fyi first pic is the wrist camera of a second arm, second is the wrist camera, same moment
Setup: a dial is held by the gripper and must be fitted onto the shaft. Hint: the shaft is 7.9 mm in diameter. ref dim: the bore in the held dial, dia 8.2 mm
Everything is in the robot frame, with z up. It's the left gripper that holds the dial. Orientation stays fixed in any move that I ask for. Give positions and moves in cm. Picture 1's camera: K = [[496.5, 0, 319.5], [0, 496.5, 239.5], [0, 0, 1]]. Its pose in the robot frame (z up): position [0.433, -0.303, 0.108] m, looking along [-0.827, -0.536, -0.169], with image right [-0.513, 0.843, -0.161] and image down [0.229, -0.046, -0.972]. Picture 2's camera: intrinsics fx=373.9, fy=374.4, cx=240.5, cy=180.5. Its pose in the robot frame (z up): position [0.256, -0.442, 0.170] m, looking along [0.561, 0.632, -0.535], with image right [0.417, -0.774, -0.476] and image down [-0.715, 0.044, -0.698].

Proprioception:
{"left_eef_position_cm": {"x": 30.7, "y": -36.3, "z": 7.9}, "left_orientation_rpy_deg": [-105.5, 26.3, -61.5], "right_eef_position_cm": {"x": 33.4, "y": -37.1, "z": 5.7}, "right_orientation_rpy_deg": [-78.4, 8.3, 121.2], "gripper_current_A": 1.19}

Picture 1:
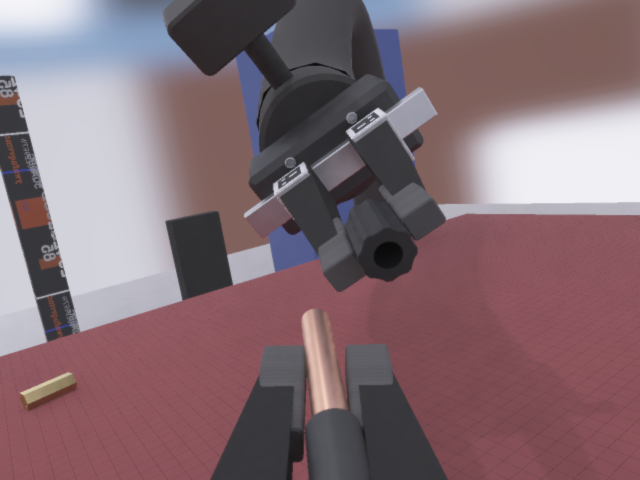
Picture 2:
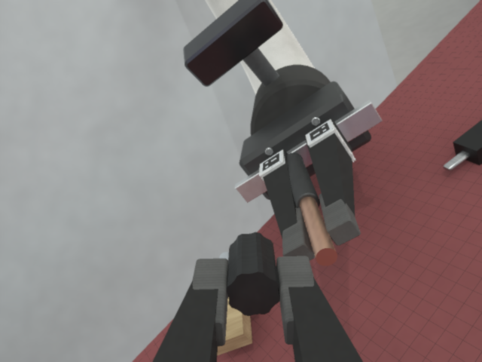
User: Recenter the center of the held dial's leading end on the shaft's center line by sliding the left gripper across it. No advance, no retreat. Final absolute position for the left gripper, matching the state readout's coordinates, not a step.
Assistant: {"x": 31.7, "y": -38.3, "z": 6.4}
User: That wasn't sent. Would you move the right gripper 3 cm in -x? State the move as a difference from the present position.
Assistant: {"x": -3.0, "y": 0.0, "z": 0.0}
